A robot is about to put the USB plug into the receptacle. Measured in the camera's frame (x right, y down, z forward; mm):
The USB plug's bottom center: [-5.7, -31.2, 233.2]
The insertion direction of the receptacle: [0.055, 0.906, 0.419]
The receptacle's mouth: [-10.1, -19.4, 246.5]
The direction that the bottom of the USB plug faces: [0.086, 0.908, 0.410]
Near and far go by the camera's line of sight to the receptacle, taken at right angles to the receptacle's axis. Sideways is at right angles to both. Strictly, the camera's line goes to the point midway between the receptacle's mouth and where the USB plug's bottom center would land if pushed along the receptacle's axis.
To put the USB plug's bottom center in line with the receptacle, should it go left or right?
Left

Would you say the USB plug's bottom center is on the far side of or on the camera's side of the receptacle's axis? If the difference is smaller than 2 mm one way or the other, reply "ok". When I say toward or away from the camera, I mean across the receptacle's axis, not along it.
Camera's side

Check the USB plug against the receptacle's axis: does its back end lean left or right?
Left

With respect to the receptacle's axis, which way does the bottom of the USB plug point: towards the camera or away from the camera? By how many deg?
0.6 degrees towards
